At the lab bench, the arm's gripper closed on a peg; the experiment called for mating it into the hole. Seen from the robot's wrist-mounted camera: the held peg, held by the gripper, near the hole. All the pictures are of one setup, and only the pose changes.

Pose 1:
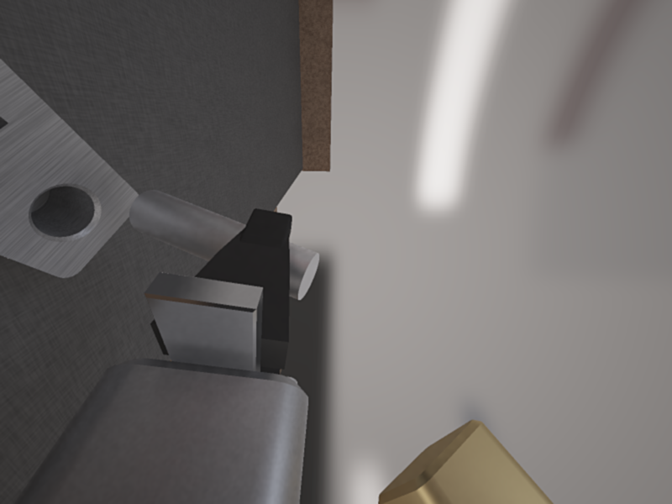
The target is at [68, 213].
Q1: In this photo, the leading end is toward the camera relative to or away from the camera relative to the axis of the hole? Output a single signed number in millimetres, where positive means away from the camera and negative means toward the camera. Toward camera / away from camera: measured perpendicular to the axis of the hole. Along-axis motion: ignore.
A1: 17
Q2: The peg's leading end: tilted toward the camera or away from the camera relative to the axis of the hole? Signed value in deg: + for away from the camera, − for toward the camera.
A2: 0
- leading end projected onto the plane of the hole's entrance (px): [120, 199]
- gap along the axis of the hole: 19 mm

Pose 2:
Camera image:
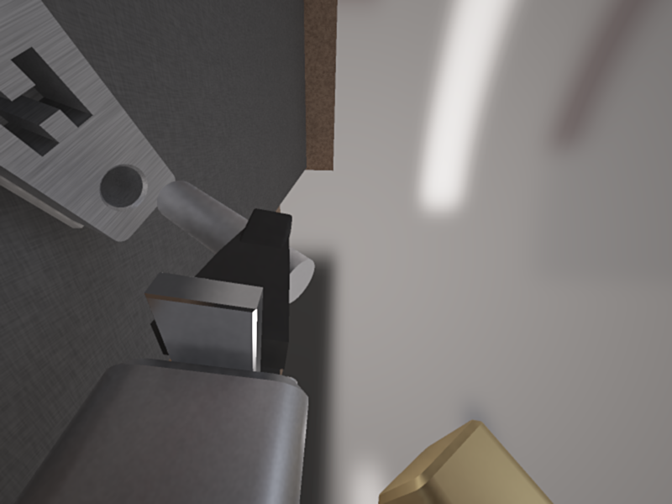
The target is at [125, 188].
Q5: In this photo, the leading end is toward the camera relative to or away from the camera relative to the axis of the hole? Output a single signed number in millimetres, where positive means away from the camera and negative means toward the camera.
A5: 4
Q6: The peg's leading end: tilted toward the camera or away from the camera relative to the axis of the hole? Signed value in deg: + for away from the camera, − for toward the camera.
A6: 11
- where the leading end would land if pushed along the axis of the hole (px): [136, 182]
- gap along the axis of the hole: 29 mm

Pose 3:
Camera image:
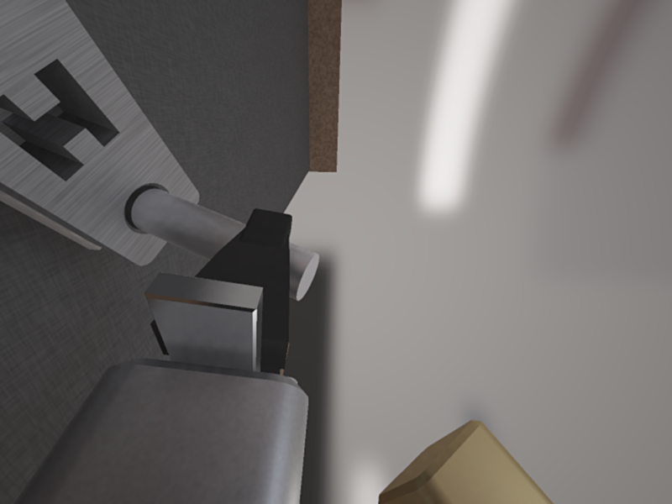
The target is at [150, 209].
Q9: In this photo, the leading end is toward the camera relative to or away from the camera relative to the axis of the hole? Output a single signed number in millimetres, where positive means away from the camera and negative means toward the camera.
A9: 0
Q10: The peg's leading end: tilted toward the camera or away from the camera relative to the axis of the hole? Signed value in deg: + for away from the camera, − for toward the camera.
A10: 0
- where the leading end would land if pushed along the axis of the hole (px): [150, 209]
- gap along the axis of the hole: 2 mm

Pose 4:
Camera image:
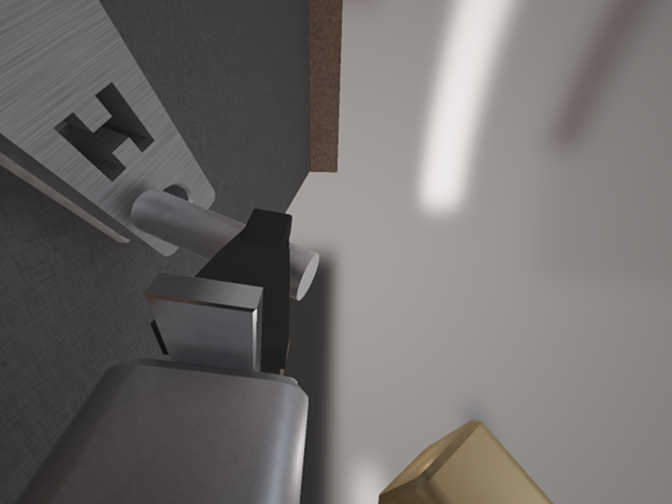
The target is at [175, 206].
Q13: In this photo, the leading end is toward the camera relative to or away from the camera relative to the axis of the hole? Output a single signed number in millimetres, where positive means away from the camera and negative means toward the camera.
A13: -18
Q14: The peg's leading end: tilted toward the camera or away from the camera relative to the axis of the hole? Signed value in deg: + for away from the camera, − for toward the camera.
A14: 0
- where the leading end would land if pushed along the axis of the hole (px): [144, 207]
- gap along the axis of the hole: 5 mm

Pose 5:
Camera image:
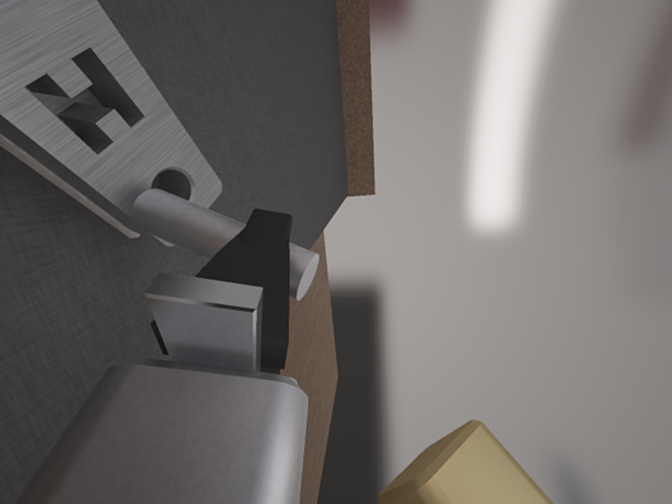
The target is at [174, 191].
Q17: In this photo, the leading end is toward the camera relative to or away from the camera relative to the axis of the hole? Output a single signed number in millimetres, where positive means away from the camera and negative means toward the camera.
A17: -12
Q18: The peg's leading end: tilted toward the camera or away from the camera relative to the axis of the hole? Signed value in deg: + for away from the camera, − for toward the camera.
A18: -11
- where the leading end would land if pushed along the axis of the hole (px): [145, 207]
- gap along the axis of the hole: 6 mm

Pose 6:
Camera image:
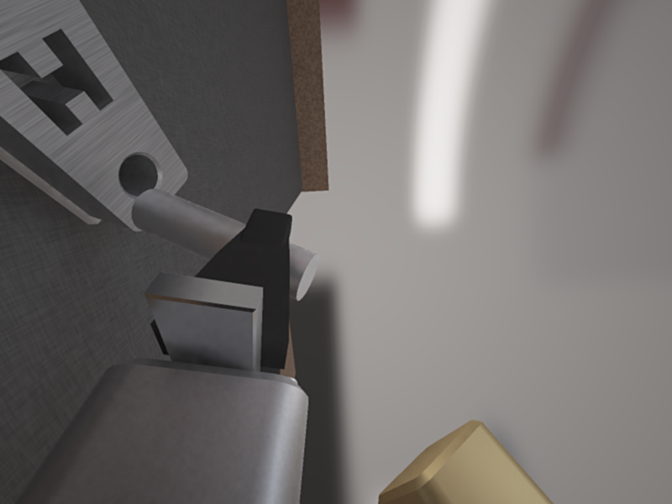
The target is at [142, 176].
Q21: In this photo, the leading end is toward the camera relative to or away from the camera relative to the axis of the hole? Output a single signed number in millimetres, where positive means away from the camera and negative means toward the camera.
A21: -11
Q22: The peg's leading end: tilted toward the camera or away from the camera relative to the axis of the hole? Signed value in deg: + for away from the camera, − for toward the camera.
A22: -1
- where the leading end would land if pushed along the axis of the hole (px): [114, 198]
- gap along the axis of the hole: 24 mm

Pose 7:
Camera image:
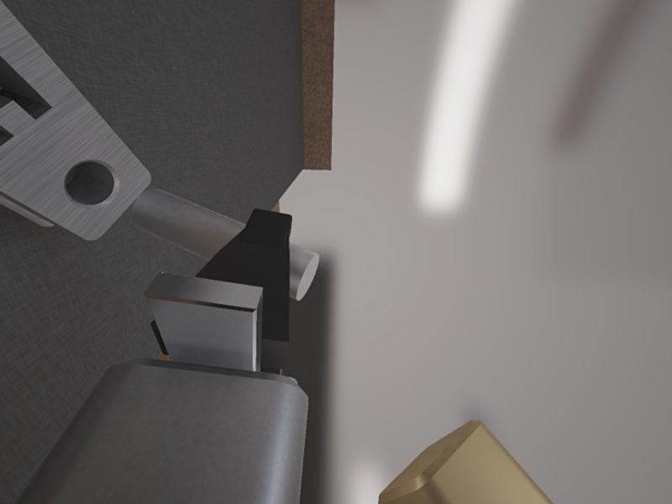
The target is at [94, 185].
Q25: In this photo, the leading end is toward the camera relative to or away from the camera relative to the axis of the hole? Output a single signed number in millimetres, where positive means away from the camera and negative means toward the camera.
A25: 0
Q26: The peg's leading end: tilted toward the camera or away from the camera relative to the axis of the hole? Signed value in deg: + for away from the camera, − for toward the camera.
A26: 0
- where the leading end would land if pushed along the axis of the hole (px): [94, 185]
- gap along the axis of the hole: 38 mm

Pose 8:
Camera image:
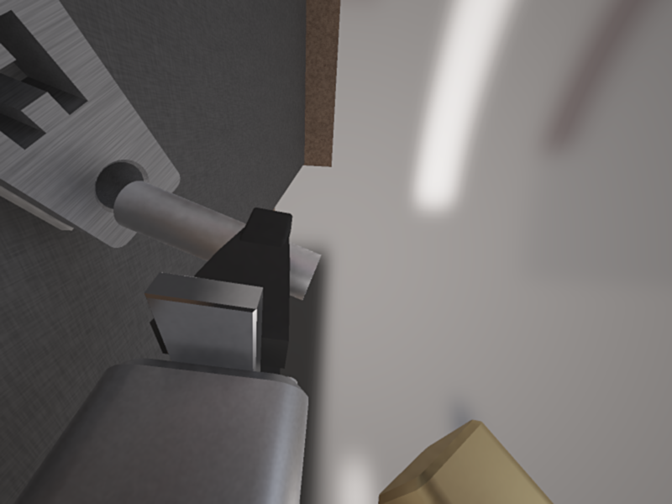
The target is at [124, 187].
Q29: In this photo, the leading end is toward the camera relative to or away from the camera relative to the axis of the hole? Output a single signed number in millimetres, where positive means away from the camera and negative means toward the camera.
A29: -3
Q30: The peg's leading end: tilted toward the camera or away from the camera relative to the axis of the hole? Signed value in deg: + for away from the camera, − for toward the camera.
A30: -9
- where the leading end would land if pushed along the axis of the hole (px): [112, 194]
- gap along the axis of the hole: 13 mm
